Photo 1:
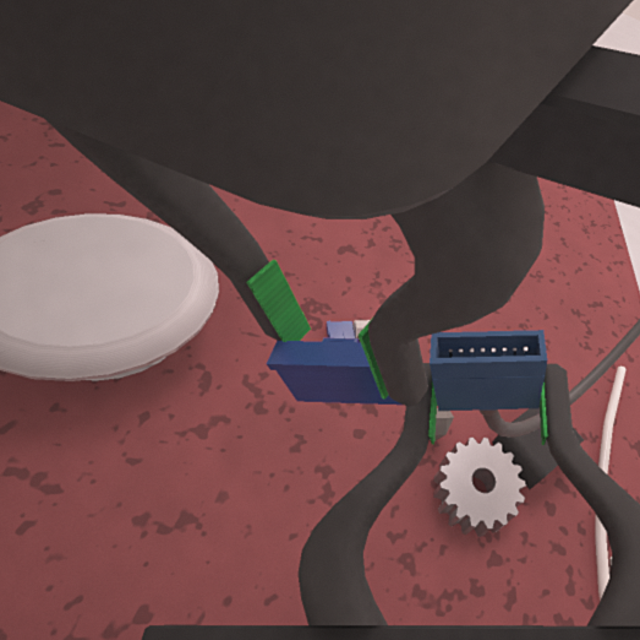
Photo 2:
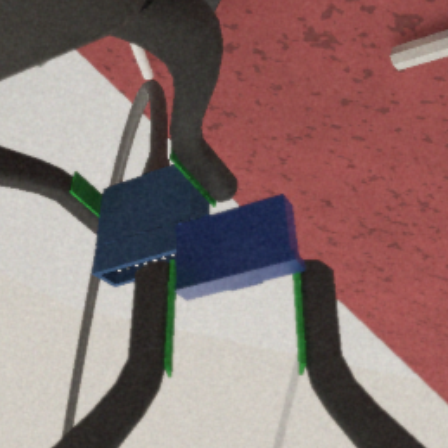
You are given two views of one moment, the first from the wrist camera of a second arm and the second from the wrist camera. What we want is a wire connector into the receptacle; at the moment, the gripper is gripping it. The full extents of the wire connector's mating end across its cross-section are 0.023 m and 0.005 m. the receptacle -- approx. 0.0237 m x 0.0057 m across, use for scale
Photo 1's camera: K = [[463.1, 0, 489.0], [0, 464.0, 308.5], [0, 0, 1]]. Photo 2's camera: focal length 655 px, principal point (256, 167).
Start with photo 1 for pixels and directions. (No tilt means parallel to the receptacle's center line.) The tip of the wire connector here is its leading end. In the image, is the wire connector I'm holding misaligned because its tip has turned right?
Yes
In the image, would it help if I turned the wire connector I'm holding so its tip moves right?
No
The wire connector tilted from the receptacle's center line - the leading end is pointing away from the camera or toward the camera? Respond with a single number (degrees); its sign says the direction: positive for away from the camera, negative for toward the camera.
-3
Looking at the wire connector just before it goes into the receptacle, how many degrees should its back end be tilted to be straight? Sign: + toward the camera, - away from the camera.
+3°
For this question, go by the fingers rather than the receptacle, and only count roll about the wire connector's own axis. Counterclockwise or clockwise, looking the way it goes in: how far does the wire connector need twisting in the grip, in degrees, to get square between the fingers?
clockwise, 24 degrees
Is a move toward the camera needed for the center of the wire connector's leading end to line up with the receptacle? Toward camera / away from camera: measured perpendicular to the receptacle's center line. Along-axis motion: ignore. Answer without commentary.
no
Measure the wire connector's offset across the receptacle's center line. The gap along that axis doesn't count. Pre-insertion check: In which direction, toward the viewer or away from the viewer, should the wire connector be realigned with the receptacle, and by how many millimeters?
Away from the viewer, 4.8 mm
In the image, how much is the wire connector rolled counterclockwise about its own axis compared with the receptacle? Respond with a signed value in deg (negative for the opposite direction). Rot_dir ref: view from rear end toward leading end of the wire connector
-5
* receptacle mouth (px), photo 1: (488, 346)
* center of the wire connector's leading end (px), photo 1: (354, 393)
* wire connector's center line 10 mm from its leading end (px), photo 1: (340, 366)
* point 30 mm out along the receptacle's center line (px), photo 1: (488, 251)
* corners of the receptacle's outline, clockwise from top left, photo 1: (437, 337), (538, 334), (540, 355), (436, 358)
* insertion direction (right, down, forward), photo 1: [0.00, 0.63, 0.78]
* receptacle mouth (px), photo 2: (149, 267)
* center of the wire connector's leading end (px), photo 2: (233, 214)
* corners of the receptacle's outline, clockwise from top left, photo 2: (100, 274), (186, 249), (200, 260), (115, 284)
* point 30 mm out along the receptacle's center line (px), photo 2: (138, 403)
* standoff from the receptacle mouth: 0.8 mm
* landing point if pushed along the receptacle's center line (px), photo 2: (233, 210)
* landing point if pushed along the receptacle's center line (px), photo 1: (354, 395)
